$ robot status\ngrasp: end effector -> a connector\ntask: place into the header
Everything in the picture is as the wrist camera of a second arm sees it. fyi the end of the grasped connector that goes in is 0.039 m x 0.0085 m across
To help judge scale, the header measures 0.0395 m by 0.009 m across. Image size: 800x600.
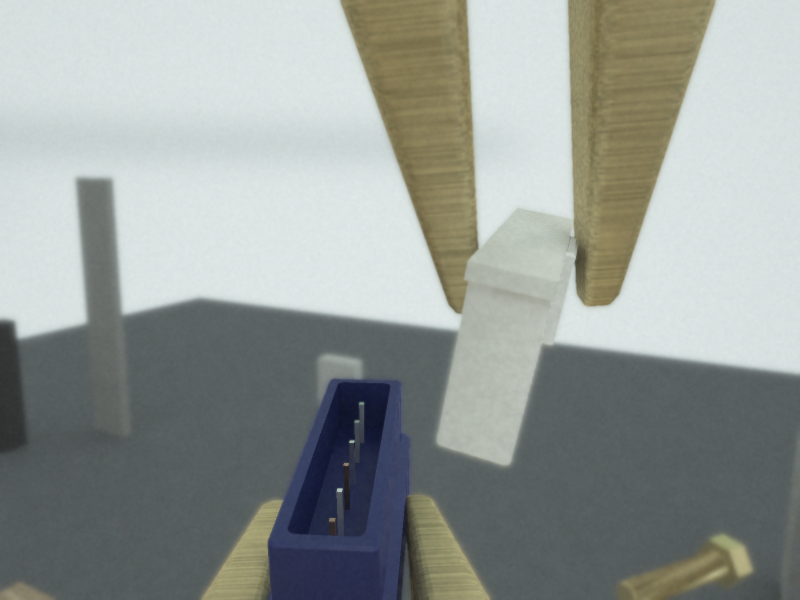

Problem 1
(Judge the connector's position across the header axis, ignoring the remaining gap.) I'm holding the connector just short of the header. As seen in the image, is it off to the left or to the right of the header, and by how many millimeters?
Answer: To the right, 20.6 mm
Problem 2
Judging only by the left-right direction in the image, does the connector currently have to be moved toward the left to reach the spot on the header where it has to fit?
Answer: Yes
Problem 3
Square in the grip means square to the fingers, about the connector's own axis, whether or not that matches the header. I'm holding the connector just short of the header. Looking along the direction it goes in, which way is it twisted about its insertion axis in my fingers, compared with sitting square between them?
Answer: Clockwise
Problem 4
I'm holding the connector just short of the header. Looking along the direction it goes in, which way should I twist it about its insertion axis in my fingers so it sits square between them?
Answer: Counterclockwise
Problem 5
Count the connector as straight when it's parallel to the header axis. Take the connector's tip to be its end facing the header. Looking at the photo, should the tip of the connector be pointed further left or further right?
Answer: It should be pointed further right.
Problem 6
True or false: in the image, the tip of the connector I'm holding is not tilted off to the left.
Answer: False
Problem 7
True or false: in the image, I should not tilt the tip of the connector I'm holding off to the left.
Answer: True
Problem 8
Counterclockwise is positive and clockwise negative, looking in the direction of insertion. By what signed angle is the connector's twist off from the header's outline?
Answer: -13°
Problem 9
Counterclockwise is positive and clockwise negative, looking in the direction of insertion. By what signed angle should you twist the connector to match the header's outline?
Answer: +13°
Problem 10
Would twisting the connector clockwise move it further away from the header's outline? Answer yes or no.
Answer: Yes
